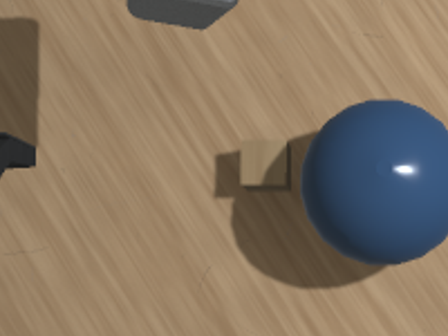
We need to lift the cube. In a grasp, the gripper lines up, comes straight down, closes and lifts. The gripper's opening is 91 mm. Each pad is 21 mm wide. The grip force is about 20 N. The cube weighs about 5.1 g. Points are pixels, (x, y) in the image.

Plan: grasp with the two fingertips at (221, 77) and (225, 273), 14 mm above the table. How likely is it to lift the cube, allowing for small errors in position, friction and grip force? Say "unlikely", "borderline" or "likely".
borderline
